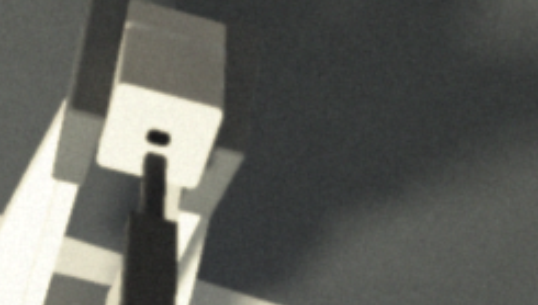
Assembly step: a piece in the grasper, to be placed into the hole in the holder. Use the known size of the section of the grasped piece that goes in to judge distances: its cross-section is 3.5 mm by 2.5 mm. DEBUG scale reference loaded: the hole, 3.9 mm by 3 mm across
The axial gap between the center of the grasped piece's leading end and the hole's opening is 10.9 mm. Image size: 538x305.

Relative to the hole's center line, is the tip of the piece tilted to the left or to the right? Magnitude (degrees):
2° left
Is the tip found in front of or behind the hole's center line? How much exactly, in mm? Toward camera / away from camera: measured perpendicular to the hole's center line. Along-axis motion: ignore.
4.4 mm in front
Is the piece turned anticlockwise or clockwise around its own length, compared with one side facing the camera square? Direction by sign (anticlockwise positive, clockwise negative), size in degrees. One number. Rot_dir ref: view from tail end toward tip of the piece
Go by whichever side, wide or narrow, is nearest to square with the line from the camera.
-12
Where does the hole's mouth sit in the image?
[158, 138]
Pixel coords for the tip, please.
[155, 159]
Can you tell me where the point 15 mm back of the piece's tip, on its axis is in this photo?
[151, 231]
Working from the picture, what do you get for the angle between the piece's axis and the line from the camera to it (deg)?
38
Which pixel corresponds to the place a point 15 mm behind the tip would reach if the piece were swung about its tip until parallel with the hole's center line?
[148, 229]
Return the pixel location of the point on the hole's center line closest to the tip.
[153, 184]
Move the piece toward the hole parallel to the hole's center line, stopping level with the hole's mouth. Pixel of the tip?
[159, 112]
